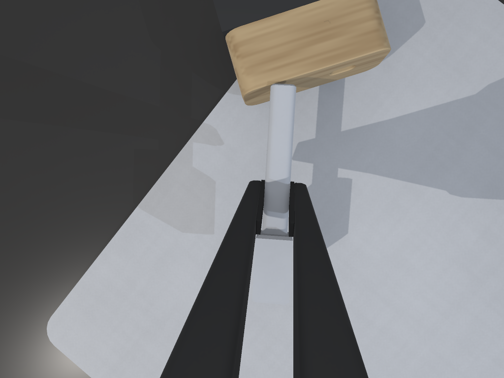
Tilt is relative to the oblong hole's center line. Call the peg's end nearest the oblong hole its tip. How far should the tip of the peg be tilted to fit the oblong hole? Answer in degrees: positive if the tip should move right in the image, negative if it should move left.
-19°

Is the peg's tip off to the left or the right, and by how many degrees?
The right, 19°

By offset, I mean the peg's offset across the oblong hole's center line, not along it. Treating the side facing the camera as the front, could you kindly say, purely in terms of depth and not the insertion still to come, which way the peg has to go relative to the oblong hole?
Toward the back

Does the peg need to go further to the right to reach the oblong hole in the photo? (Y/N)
Y
